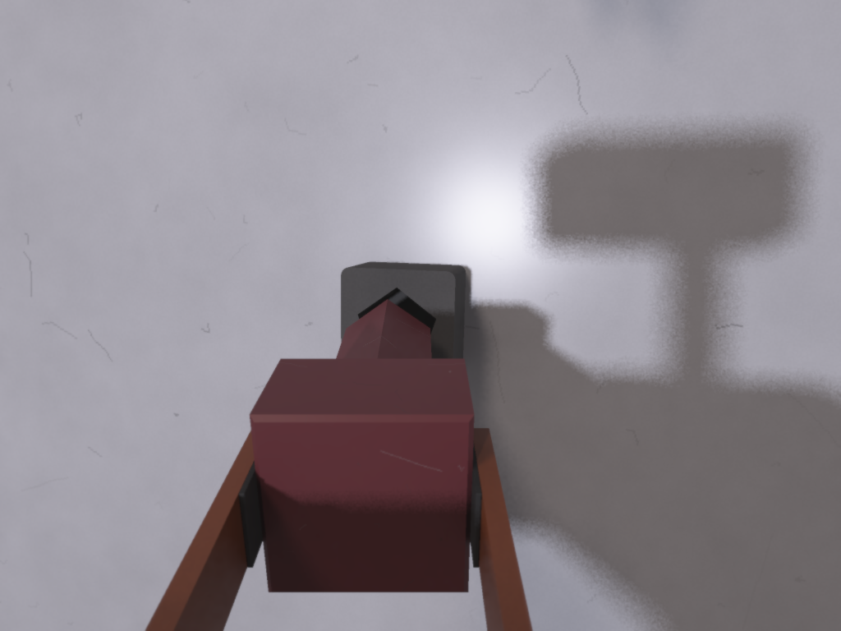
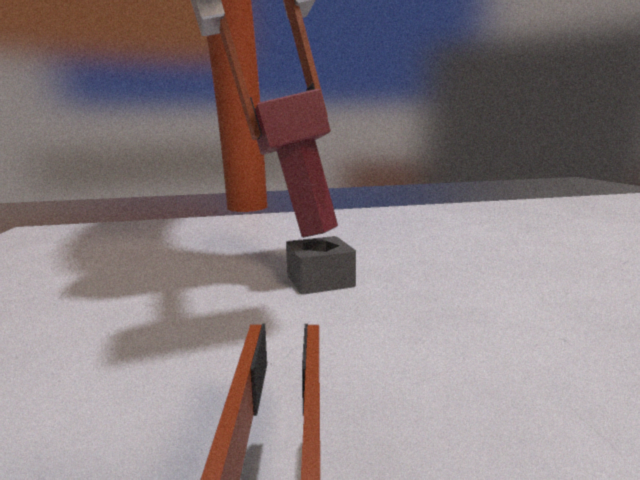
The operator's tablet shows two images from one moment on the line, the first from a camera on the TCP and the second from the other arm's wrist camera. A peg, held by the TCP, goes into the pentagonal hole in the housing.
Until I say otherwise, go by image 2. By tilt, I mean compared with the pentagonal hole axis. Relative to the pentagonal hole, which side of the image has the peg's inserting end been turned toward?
Right
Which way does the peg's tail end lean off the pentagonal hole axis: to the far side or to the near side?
Far side
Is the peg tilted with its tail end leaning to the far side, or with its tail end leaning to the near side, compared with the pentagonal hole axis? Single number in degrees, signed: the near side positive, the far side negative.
-5
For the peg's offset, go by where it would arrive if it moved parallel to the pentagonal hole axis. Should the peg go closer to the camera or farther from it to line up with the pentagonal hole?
Closer
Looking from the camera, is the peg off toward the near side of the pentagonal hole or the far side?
Far side
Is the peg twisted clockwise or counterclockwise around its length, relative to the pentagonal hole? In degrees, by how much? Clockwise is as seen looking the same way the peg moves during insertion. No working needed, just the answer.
0°
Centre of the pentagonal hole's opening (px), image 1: (396, 329)
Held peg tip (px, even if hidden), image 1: (388, 340)
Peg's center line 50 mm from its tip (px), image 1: (378, 413)
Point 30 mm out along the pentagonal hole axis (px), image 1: (371, 348)
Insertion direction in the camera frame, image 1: [0.21, -0.16, 0.96]
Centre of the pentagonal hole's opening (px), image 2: (319, 245)
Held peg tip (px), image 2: (318, 231)
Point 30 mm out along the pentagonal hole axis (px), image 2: (318, 203)
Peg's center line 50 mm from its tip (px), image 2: (298, 161)
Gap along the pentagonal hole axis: 10 mm
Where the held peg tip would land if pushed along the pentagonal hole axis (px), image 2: (318, 245)
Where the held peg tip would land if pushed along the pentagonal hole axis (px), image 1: (396, 334)
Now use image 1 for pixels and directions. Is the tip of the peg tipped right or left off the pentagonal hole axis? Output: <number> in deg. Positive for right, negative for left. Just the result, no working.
-12
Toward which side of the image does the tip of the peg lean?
Left
